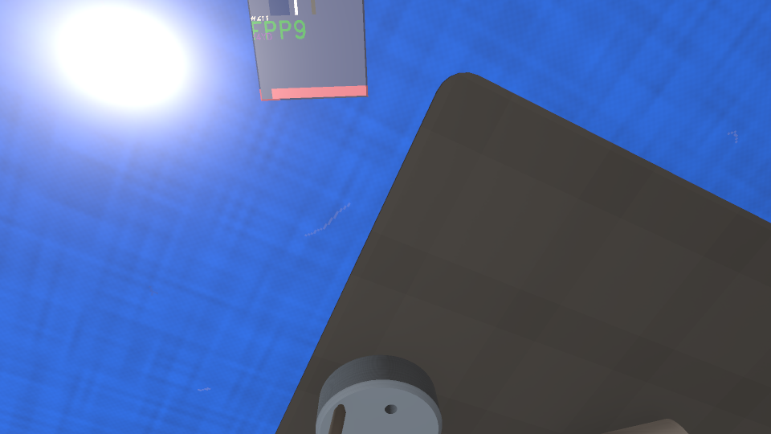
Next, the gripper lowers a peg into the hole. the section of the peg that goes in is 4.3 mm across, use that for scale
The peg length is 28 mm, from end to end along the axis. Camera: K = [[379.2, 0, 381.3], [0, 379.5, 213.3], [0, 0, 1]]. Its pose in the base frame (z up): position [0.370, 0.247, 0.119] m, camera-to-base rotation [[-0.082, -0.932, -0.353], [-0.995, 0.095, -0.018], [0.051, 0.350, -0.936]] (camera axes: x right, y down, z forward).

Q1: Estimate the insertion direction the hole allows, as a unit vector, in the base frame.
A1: [0.00, 0.00, -1.00]
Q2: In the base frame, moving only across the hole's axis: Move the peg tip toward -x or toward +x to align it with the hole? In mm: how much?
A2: 4.0 mm -x
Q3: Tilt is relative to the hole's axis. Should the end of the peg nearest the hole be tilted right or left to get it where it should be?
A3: left
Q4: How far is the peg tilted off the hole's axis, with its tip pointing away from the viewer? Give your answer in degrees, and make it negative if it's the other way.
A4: 6
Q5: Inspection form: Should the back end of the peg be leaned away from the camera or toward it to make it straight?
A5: The back end should be leaned 6° away from the camera.
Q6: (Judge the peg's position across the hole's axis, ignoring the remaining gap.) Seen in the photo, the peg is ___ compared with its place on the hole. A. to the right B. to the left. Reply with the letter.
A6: B
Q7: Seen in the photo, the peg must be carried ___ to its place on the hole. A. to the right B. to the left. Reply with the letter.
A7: A
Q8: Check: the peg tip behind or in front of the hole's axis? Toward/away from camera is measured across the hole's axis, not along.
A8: in front
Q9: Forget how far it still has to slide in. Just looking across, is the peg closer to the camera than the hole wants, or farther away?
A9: closer
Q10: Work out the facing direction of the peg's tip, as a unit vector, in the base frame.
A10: [-0.12, -0.10, -0.99]
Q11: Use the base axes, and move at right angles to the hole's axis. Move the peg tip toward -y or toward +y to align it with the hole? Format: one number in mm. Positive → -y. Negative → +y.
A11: 17.7
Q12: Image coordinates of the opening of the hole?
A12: (390, 409)
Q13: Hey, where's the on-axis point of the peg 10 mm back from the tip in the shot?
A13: (336, 428)
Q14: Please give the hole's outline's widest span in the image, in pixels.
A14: 13
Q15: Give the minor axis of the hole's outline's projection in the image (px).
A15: 9
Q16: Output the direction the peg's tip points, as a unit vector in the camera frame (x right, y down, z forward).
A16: [0.06, -0.25, 0.97]
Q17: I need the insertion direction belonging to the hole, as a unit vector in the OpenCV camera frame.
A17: [-0.05, -0.35, 0.94]
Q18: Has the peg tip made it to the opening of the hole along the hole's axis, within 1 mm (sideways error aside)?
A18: yes
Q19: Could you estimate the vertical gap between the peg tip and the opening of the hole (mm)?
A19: 0.3
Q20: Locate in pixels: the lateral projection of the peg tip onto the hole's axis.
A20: (391, 410)
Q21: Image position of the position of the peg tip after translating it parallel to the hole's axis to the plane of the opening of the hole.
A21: (341, 406)
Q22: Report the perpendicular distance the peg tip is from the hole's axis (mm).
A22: 18.2
